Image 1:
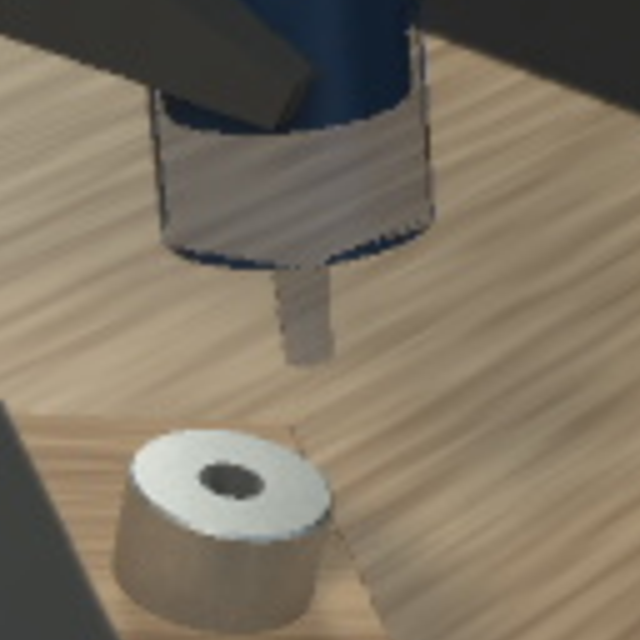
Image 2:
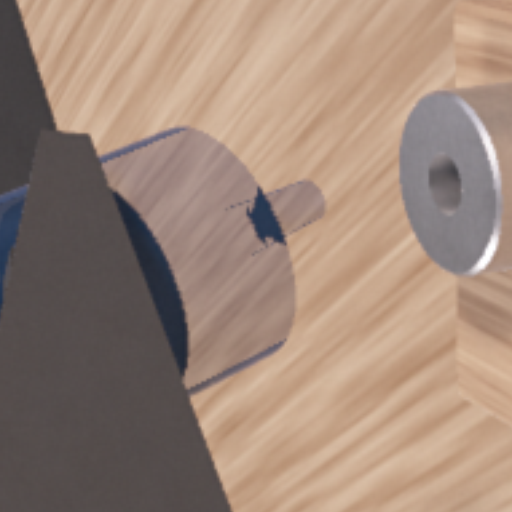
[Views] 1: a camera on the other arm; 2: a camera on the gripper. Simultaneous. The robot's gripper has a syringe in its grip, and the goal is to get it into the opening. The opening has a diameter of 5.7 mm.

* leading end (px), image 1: (308, 358)
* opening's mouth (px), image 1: (231, 480)
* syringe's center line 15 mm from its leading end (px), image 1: (294, 184)
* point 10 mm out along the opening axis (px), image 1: (252, 377)
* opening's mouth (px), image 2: (444, 183)
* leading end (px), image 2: (311, 198)
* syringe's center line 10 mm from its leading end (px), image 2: (228, 236)
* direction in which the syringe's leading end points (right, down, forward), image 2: [0.79, -0.29, 0.54]
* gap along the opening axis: 11 mm
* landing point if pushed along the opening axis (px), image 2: (418, 183)
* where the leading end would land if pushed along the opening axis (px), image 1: (283, 476)
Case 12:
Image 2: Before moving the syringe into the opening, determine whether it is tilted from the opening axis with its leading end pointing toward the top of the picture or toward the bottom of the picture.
up
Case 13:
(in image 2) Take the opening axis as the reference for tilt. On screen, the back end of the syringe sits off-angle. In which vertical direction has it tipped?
Down
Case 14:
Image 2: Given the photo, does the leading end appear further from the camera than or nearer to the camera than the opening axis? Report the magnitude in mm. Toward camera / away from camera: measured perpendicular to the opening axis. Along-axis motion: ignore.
5 mm further
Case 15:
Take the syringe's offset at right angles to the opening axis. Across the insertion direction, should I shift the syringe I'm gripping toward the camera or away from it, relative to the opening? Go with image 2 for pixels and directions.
I should shift it toward the camera.
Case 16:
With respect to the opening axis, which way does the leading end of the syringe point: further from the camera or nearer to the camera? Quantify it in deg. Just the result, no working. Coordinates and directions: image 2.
9.7° further
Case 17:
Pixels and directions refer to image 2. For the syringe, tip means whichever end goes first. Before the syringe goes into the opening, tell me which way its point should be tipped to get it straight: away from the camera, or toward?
Toward
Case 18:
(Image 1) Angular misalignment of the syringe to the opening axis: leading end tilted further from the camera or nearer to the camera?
nearer
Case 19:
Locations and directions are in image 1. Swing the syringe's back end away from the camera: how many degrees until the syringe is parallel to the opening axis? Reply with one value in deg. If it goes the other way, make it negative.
-5.5
